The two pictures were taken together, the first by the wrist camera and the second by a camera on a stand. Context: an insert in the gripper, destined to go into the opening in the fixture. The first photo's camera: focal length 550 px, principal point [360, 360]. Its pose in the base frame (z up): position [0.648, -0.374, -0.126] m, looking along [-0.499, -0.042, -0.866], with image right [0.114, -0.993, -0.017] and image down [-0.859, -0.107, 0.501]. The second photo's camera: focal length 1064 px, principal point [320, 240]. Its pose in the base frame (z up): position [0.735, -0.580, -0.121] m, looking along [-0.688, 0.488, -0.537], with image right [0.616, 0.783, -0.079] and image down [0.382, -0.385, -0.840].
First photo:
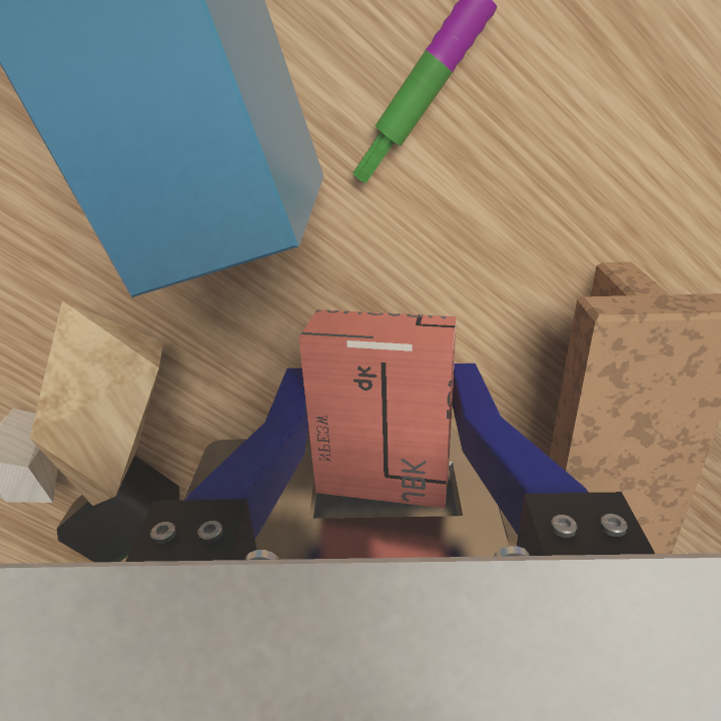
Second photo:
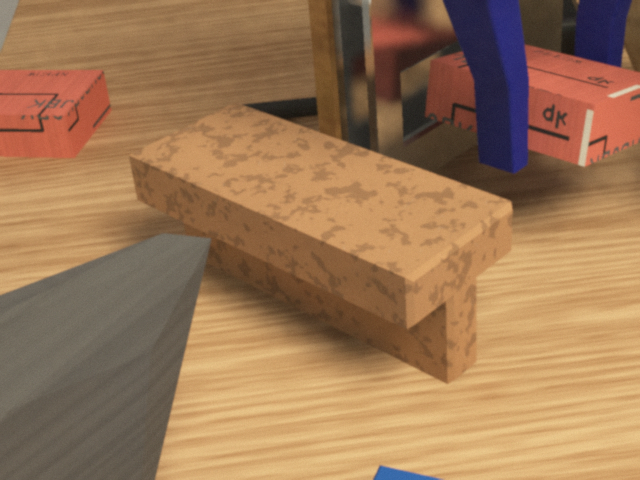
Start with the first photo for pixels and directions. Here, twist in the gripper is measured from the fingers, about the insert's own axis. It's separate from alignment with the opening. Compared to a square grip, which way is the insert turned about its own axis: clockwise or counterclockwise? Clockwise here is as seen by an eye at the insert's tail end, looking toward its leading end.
clockwise
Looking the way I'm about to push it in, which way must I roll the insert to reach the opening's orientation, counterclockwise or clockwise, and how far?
Counterclockwise, 11°.
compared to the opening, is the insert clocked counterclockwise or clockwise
clockwise
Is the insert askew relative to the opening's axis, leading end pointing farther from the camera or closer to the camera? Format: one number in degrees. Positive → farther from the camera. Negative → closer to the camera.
0
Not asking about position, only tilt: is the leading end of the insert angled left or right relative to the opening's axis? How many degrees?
0°
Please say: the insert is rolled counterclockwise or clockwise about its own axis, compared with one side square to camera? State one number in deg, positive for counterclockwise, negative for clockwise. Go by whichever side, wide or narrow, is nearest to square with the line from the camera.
-11
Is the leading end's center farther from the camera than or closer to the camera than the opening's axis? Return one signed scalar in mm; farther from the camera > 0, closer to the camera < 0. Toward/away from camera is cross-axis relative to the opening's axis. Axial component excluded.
-3.1
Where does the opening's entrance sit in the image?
[384, 488]
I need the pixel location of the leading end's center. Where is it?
[383, 480]
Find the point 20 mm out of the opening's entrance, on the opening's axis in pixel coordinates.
[383, 433]
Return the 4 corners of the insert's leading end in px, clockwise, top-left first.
[330, 456], [448, 469], [444, 508], [316, 492]
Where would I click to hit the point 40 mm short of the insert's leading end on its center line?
[380, 355]
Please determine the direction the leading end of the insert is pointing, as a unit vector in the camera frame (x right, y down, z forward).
[0.04, 0.87, 0.50]
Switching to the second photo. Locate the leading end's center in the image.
[467, 77]
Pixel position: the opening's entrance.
[449, 83]
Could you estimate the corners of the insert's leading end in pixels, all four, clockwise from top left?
[430, 60], [506, 40], [499, 92], [425, 116]
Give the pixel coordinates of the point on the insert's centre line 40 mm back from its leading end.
[597, 113]
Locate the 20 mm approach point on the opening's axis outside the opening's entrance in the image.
[510, 100]
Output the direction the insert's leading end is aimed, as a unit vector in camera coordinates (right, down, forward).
[-0.73, -0.32, 0.60]
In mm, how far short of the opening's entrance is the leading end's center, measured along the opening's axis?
5.8 mm
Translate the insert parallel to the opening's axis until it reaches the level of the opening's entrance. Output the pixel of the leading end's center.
[449, 72]
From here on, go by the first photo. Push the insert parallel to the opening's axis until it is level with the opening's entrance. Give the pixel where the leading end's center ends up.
[384, 496]
